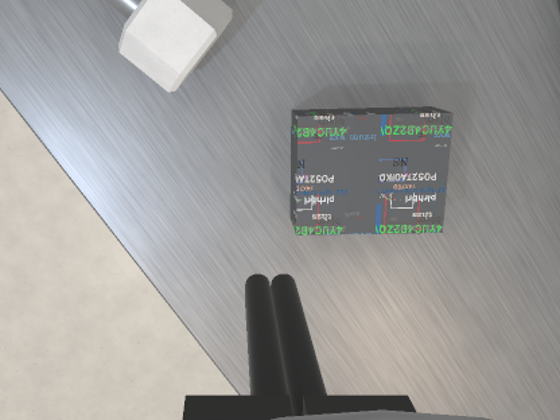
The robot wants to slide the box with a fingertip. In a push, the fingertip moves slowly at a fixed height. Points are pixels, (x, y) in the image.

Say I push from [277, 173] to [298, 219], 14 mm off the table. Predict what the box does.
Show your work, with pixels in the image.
In the image, it goes mostly down.
The center of mass is at [365, 169].
The push's line passes left of the center of mass.
Pushing down, left of the center of mass, turns it counterclockwise.
Answer: It slides, and turns counterclockwise by about 10° (seen from above).
